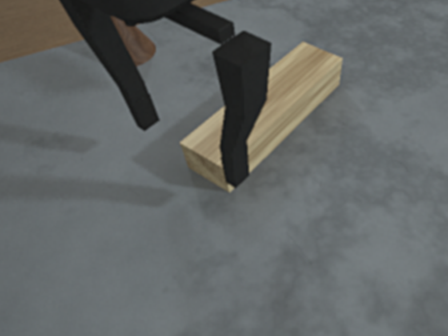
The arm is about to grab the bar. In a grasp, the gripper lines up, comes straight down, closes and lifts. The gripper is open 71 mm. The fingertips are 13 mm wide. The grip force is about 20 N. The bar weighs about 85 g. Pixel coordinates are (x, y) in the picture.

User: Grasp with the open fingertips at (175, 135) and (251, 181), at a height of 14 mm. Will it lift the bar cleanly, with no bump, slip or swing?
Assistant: Yes.
